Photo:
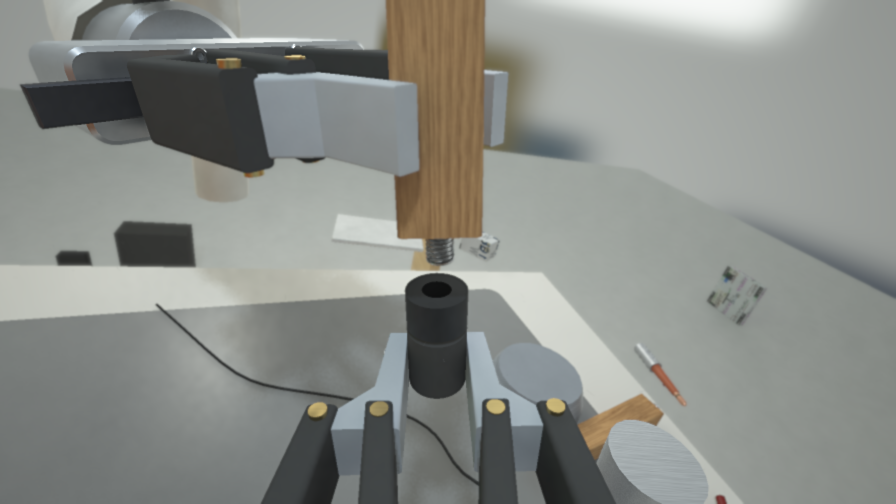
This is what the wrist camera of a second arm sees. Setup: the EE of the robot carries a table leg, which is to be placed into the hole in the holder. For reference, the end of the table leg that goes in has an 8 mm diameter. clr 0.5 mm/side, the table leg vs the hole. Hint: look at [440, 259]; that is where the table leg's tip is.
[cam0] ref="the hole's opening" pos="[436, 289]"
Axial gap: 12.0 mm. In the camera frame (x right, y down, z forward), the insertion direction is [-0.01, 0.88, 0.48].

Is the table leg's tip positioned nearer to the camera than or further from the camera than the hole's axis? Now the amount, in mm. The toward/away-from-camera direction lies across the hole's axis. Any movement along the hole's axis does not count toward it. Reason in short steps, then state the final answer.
Tip at [440, 259], hole at [436, 289]
Gap along the axis ≈ 12.0 mm
Pushed straight in, it lands at [440, 296]
Its miss has a component of 6.8 px nearer to the camera
Scale that way ≈ 1.95 px/mm
Offset = 6.8 / 1.95 = 3.5 mm
Answer: nearer, 3.5 mm

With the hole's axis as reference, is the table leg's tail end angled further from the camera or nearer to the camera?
further

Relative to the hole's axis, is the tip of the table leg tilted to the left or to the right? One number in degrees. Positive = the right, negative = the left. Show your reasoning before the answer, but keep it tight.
Tip at [440, 259]
50 mm back along its center line: [436, 57]
If it were straight, that would be at [439, 57]
The difference has a component of 3.2 px to the left
At about 4.61 px/mm, that's 3.2 / 4.61 = 0.7 mm
Its tail end leans asin(0.7 / 50) = 1° that way, so its tip points to the right
Answer: 1

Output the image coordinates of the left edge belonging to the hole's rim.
[421, 289]

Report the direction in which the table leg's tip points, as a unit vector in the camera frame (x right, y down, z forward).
[0.01, 0.89, 0.45]
